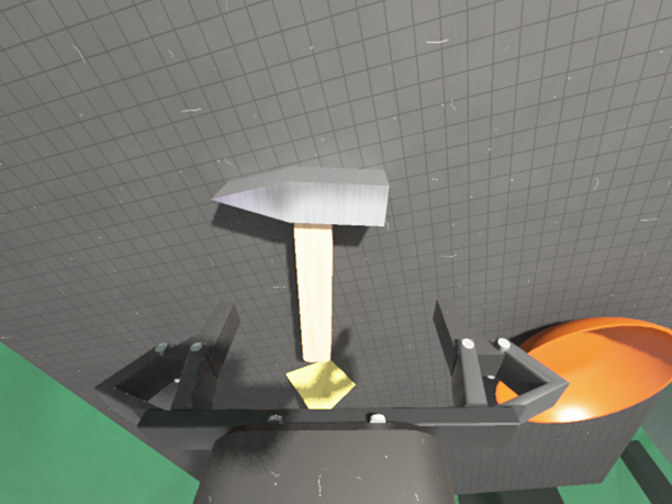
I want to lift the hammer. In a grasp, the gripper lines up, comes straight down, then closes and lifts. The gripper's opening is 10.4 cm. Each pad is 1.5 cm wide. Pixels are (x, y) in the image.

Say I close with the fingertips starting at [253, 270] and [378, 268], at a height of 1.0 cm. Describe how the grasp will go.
It swings in the fingers, since they grip too far from its center of mass.
